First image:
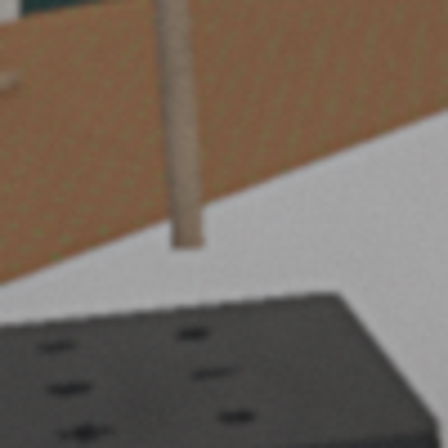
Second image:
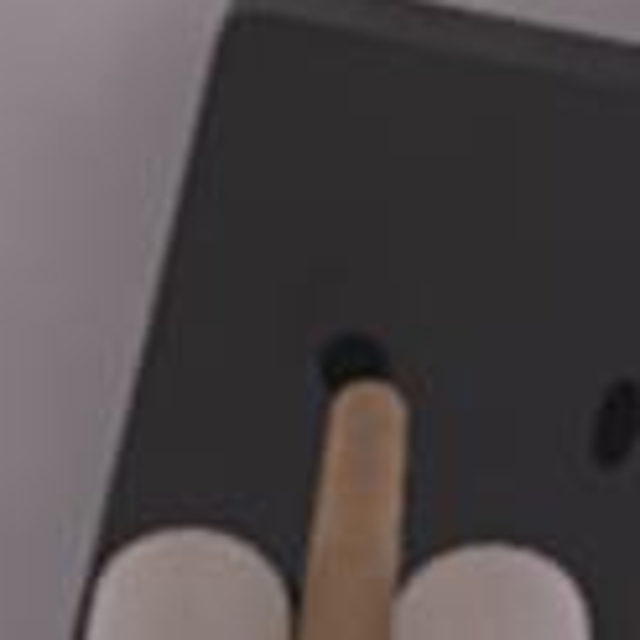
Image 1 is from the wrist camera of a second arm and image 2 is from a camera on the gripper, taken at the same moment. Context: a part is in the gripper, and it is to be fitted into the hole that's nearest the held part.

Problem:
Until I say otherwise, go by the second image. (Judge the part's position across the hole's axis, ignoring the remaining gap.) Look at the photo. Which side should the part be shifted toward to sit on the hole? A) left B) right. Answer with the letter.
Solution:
A
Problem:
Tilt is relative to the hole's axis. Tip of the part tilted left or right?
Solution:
Right
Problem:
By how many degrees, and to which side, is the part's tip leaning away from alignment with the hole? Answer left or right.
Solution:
2.0 degrees, right
